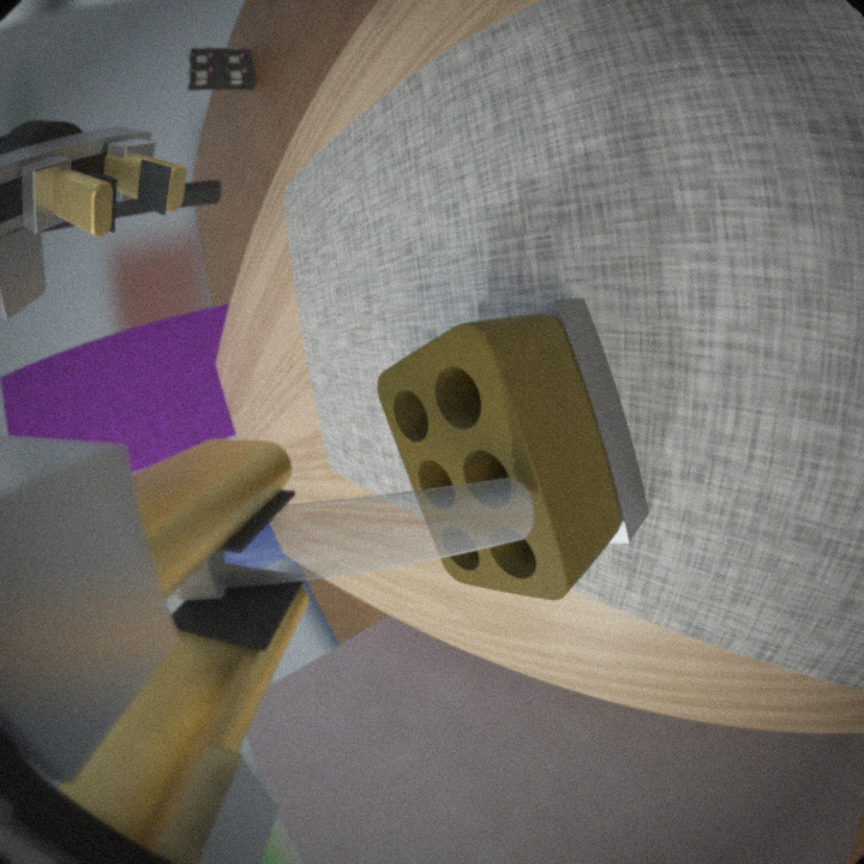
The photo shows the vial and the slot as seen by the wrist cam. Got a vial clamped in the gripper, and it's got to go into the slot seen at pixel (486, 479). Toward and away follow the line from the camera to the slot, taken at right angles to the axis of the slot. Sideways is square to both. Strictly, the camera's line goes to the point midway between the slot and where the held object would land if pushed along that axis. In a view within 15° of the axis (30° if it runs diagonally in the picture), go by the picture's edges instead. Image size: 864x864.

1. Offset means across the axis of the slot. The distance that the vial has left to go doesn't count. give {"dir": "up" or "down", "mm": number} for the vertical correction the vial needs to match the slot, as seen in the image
{"dir": "up", "mm": 12}

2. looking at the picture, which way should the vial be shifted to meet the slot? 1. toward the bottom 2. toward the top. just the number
2

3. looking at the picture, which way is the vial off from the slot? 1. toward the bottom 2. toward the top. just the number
1

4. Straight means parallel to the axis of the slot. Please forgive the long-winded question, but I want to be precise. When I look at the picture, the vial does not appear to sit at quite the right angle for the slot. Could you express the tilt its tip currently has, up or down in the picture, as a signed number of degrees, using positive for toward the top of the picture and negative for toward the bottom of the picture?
-20.2°

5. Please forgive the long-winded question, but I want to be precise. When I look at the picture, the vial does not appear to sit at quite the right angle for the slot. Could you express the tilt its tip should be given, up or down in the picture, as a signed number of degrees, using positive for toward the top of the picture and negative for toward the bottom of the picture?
+20.2°

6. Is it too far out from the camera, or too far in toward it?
Too far in toward the camera, 14 mm.

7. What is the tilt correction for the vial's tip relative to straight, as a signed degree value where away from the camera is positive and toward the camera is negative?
+7.1°

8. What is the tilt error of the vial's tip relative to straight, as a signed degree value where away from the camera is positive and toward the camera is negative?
-7.1°

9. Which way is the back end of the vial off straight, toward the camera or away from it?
Away from the camera, by 7.1°.
